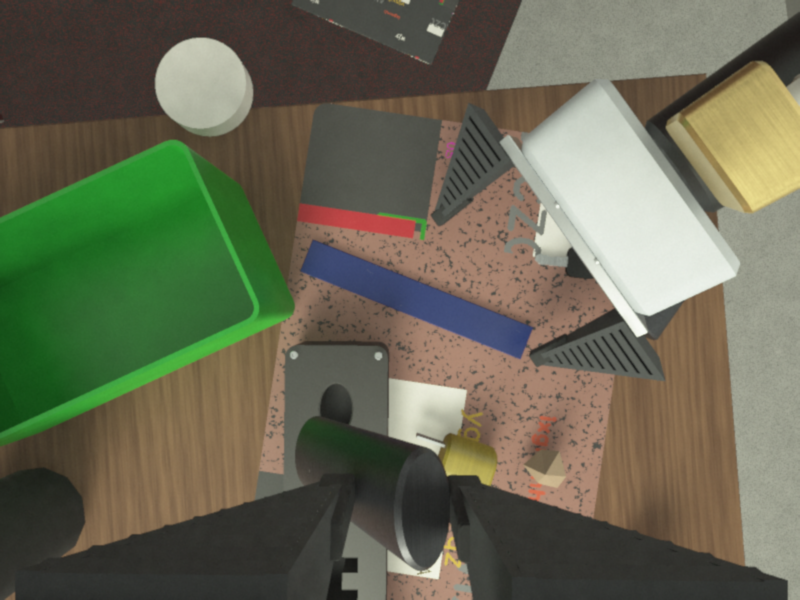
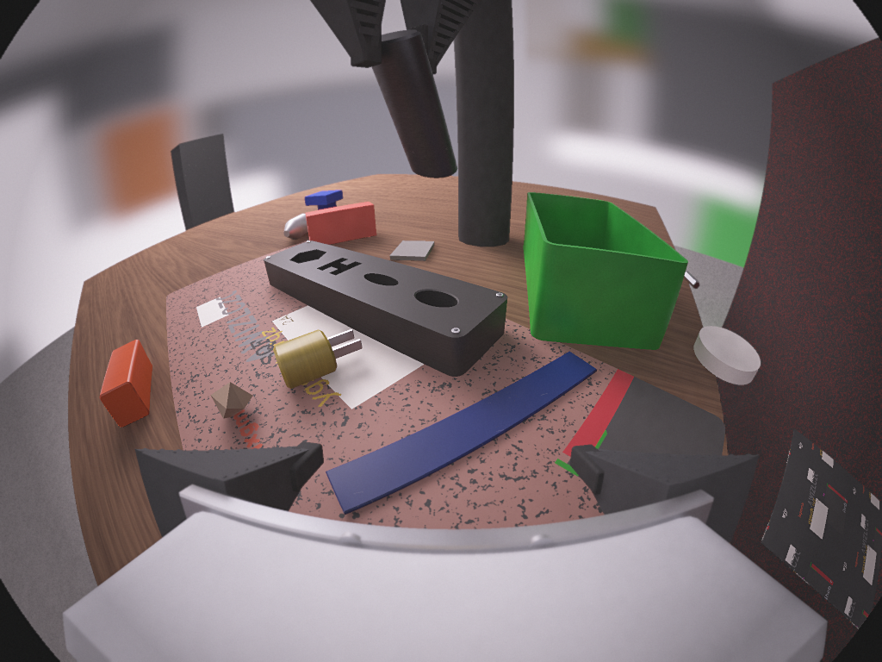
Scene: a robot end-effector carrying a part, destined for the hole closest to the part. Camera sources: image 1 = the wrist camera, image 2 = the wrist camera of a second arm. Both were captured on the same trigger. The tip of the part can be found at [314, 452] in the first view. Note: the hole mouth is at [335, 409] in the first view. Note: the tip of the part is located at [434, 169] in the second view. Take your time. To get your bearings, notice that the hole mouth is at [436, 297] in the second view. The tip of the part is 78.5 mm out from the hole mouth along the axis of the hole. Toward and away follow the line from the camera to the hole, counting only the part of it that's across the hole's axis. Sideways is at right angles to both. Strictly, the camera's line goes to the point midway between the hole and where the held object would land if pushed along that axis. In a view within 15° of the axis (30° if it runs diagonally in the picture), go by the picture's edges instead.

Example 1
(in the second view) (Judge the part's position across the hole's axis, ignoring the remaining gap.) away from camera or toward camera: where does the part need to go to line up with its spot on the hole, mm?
away from camera, 6.8 mm
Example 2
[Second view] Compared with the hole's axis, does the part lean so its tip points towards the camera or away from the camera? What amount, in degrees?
away, 31 deg
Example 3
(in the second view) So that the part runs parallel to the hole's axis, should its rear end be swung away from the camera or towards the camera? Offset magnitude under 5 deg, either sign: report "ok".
away
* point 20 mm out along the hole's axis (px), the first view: [329, 419]
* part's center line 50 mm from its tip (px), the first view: [378, 484]
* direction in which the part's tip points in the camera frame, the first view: [-0.54, 0.14, 0.83]
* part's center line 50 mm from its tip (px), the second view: [406, 83]
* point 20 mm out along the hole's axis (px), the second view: [435, 267]
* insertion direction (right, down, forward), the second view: [0.01, 0.85, 0.53]
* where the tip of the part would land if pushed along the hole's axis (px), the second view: [437, 302]
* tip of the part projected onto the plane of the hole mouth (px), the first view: [344, 401]
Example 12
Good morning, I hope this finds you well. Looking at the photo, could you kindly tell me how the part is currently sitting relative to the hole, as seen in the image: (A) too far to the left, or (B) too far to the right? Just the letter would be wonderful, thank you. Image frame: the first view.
B
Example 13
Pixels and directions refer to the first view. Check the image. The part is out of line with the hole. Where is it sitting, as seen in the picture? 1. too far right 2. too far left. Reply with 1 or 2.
1
